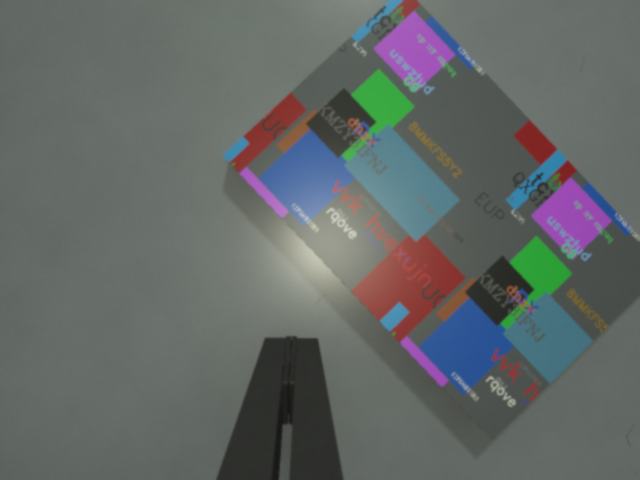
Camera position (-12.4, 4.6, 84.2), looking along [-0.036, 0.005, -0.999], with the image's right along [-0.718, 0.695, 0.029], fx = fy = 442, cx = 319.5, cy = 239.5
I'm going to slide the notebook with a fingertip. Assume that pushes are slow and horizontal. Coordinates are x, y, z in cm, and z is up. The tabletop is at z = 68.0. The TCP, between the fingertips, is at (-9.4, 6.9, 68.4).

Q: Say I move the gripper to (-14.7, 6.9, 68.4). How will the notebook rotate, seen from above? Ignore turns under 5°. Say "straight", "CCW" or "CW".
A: straight

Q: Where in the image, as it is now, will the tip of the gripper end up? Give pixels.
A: (396, 250)
